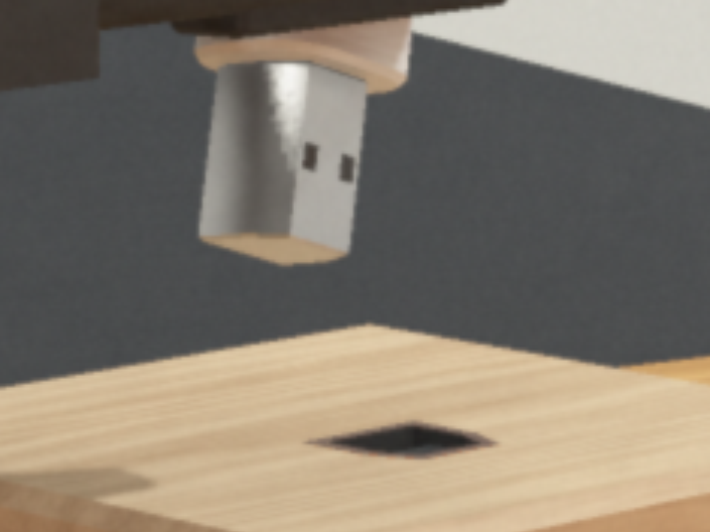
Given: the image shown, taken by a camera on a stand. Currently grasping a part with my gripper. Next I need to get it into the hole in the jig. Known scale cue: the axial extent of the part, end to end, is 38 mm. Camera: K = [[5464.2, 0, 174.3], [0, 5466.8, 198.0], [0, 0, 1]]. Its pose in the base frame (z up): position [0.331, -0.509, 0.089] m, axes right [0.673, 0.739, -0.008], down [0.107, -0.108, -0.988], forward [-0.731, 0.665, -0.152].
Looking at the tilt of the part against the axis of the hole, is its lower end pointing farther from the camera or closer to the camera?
Closer
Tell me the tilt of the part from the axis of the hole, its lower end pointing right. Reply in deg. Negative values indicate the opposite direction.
-6
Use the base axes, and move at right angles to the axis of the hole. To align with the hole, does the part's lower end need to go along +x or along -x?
+x
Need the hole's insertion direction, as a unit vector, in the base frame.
[0.00, 0.00, -1.00]
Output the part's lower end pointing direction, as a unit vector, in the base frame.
[0.17, -0.32, -0.93]
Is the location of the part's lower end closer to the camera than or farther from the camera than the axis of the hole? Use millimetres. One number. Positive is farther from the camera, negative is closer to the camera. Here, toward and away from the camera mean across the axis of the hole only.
-5.4
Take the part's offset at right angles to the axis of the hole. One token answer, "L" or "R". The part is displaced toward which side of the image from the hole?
L
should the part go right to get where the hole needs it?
yes
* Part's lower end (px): [279, 250]
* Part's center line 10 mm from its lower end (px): [296, 103]
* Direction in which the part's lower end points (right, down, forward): [-0.11, 0.97, -0.19]
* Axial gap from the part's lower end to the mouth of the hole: 14.0 mm
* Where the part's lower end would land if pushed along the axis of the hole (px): [280, 458]
